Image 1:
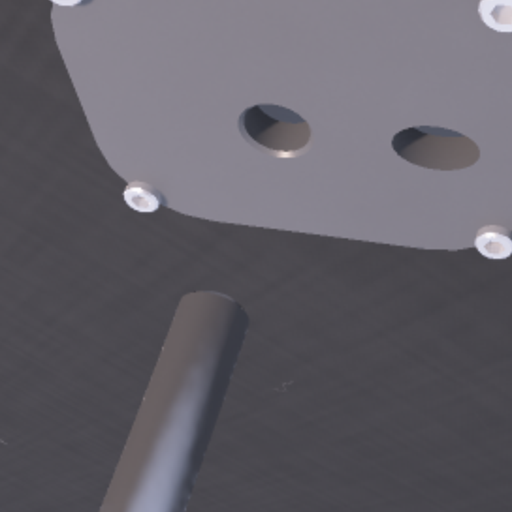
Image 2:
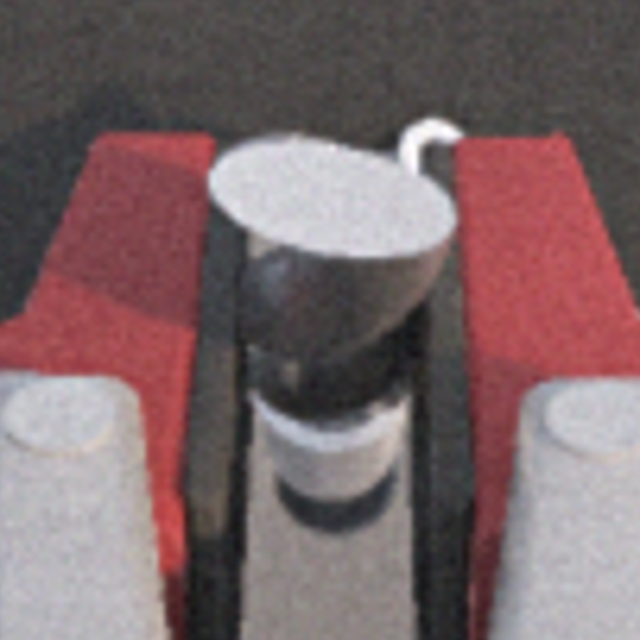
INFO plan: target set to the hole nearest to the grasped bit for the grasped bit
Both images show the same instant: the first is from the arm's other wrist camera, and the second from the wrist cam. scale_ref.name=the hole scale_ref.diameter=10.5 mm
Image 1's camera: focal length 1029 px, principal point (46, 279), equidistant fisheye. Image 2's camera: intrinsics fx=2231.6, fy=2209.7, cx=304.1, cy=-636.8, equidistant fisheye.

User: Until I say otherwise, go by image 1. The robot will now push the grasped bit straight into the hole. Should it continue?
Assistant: Yes. It's lined up and straight, so guide it straight in.
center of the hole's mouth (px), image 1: (275, 131)
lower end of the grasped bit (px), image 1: (216, 307)
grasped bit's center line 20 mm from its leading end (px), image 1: (169, 438)
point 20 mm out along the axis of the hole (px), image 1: (240, 235)
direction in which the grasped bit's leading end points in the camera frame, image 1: [0.37, -0.81, 0.46]
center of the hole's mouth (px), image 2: (332, 477)
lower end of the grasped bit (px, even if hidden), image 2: (331, 440)
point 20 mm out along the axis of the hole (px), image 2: (332, 456)
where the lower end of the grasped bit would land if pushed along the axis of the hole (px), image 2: (330, 476)
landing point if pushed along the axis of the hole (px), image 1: (276, 131)
